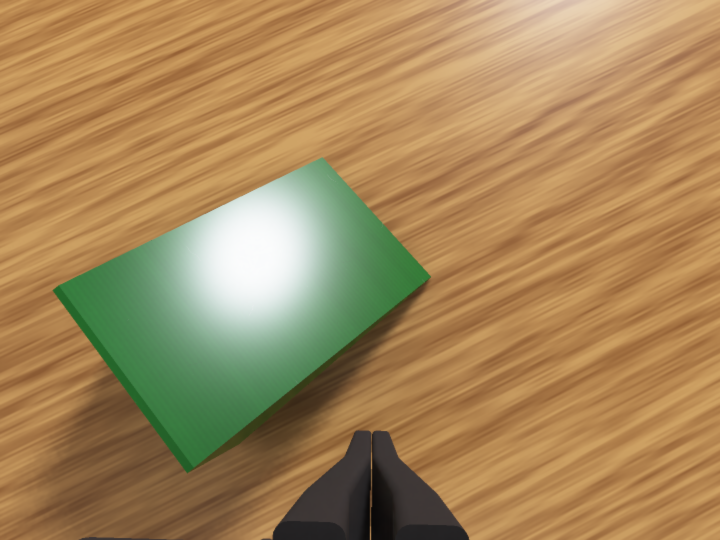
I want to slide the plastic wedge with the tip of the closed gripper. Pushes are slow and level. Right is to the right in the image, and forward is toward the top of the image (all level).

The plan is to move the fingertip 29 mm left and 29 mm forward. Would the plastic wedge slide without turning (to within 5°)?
Yes

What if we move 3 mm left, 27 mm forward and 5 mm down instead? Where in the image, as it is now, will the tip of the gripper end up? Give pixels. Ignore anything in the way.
(360, 372)

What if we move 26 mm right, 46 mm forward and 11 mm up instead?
(467, 301)

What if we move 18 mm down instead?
(371, 458)

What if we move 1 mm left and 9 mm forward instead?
(368, 438)

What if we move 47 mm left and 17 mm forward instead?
(209, 407)
